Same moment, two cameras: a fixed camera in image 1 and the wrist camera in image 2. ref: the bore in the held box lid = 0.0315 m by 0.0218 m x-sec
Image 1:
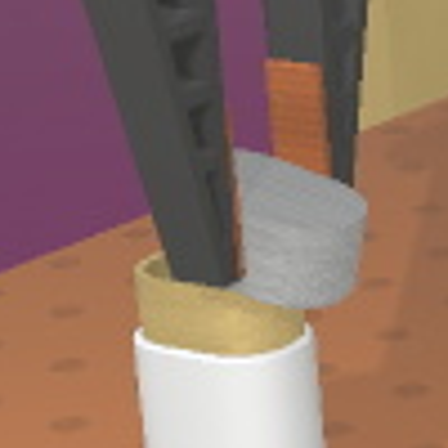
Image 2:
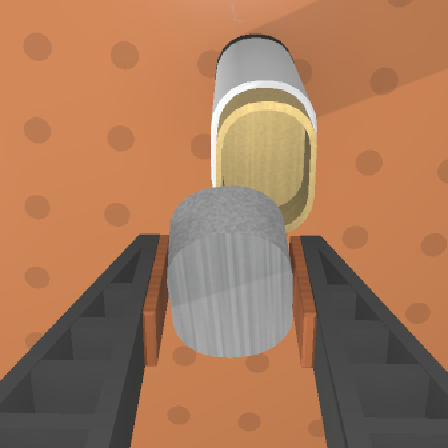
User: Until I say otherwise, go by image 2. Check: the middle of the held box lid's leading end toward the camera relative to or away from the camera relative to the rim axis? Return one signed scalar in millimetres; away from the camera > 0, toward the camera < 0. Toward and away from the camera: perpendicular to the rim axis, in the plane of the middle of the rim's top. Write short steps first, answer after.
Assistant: Image 2: leading end at (228, 248), rim at (265, 171)
Image 1: leading end at (261, 267), rim at (216, 267)
Let g be the gap along the axis, d the offset away from image 2's camera, and s the offset to the right in image 2
s ≈ -8.9 mm
In image 2 it looks 15.5 mm out along the axis: 0.35 g + 0.93 d + 0.08 s = 15.5
In image 1 it looks -0.6 mm out along the axis: 0.95 g - 0.18 d + 0.26 s = -0.6
Solving: g = 4.8 mm, d = 15.6 mm
Answer: +15.6
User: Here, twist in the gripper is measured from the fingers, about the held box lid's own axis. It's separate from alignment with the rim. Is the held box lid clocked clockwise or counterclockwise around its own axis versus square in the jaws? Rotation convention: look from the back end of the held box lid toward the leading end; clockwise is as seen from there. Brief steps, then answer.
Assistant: Across its leading end, its midline runs from (172, 252) to (284, 245)
Square in the fingers, that would run from (172, 249) to (284, 247)
So it's rolled about 4° counterclockwise
Answer: Counterclockwise
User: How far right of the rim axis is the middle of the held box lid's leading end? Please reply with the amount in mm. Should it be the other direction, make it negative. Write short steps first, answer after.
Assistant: Leading end at (228, 248), rim at (265, 171)
Gap along the axis ≈ 4.8 mm
Pushed straight on, it lands at (228, 239)
Its miss has a component of 40.6 px left
Scale that way ≈ 4.55 px/mm
Offset = 40.6 / 4.55 = 8.9 mm
Answer: -8.9
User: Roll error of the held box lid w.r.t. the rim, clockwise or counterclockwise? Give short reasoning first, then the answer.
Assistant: Across its leading end, its midline runs from (172, 252) to (284, 245)
Matched to the rim, that would run from (172, 249) to (284, 248)
So it's rolled about 4° counterclockwise
Answer: Counterclockwise
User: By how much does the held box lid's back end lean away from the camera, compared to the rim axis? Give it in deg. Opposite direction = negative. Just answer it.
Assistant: +14
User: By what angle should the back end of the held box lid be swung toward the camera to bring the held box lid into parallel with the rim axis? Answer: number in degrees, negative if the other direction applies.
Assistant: +14
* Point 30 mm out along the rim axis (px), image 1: (200, 110)
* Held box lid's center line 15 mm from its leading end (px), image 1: (272, 192)
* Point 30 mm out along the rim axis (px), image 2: (273, 230)
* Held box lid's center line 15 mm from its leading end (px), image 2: (231, 297)
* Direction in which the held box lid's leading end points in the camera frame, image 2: [-0.02, -0.58, 0.82]
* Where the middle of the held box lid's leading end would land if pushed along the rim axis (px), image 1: (263, 293)
